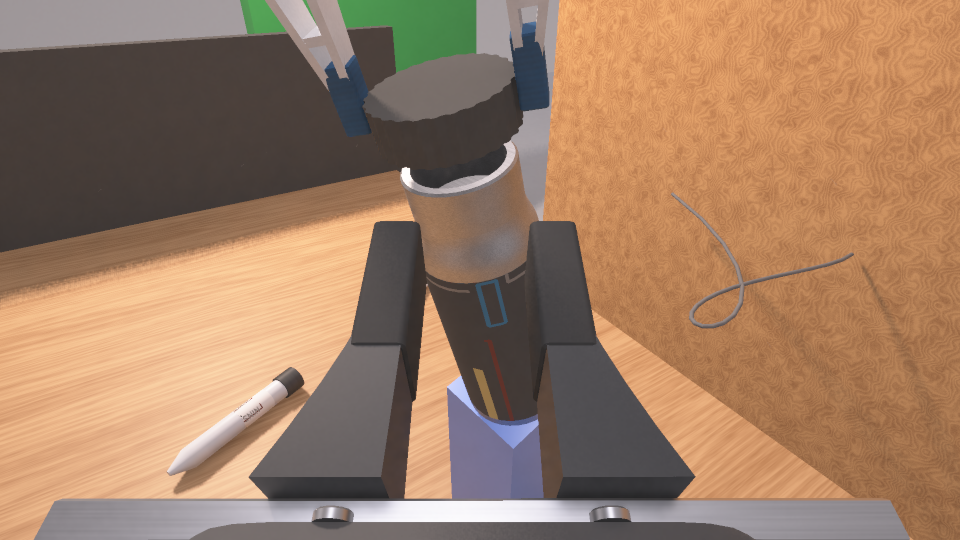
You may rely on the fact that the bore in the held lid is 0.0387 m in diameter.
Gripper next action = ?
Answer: It's lined up and straight, so guide it straight on.

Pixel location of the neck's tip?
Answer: (457, 160)

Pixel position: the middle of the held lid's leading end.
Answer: (450, 130)

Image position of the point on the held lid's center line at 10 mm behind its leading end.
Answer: (442, 98)

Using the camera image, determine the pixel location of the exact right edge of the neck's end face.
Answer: (514, 145)

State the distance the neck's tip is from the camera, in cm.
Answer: 16.2 cm

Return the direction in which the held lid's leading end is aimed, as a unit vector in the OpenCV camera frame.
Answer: [0.20, 0.73, 0.65]

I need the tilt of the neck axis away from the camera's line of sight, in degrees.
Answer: 62

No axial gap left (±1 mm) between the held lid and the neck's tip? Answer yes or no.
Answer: no

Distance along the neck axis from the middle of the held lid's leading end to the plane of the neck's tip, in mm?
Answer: 10.4 mm

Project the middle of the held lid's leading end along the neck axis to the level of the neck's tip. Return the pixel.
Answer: (458, 160)

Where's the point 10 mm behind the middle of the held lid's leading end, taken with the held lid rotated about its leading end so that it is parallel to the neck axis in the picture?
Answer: (442, 98)
